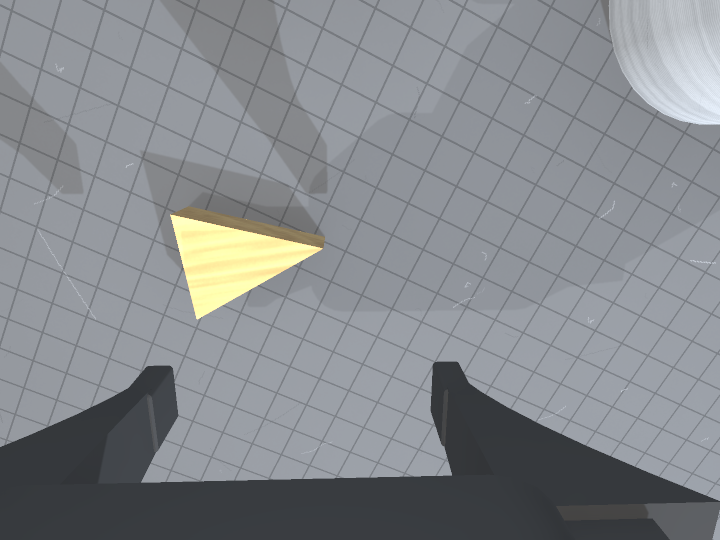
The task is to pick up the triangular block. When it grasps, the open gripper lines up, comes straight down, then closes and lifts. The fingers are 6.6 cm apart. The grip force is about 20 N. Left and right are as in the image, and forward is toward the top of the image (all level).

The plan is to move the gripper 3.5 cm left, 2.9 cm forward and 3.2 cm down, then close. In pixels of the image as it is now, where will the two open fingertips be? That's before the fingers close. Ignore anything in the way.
[84, 253] and [303, 252]

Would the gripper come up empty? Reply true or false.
true
